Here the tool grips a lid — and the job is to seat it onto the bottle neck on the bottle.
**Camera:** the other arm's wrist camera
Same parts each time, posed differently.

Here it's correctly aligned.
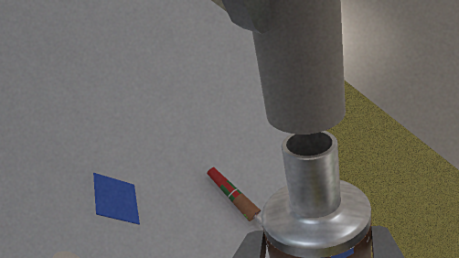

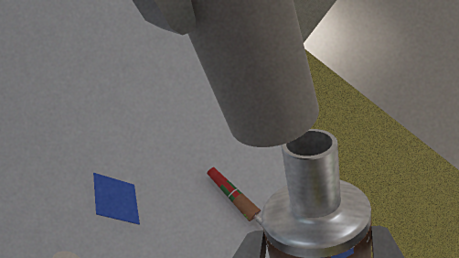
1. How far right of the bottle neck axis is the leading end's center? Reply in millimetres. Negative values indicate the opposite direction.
-6.2
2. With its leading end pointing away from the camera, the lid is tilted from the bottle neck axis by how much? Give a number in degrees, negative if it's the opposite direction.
7
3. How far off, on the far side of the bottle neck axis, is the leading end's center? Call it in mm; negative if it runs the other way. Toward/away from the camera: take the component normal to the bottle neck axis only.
-11.7
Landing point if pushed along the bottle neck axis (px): [284, 177]
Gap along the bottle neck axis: 13.4 mm

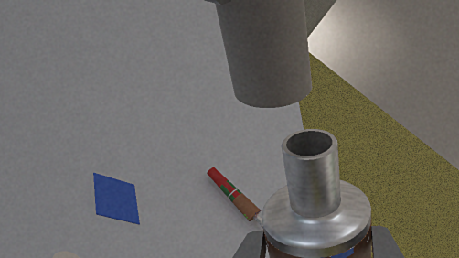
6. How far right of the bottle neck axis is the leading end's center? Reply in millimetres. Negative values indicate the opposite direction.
-6.2
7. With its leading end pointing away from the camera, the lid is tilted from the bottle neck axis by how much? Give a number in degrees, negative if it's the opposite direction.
0
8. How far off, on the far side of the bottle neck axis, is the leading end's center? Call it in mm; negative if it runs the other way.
6.1
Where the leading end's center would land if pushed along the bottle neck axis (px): [280, 131]
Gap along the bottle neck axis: 10.2 mm

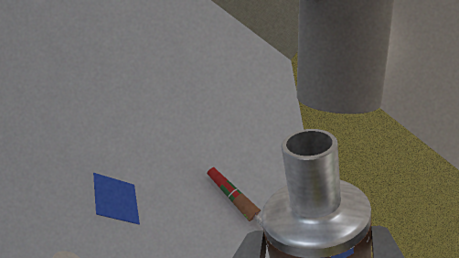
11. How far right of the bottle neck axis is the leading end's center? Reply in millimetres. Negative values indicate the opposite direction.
6.9
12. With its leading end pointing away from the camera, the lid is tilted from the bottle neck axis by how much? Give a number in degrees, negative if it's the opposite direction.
-11
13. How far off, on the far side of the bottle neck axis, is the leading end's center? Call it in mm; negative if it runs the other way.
-5.9
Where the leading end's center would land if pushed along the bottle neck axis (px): [342, 155]
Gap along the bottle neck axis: 12.7 mm

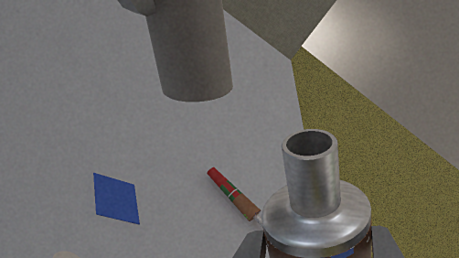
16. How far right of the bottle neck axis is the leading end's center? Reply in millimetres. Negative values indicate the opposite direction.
-22.6
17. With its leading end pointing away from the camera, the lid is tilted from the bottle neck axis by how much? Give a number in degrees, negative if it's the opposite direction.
-4
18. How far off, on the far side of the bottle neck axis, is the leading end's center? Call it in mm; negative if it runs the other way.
25.1
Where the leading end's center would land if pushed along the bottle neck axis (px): [202, 104]
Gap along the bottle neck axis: 4.3 mm

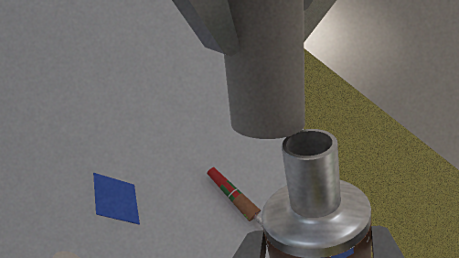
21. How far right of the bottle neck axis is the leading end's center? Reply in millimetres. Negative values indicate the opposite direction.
-8.5
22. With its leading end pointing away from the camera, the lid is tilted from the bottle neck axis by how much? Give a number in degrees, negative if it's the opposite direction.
-7
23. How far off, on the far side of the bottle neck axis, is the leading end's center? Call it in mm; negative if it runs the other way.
7.3
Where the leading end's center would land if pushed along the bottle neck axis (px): [269, 130]
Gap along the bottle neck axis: 1.4 mm
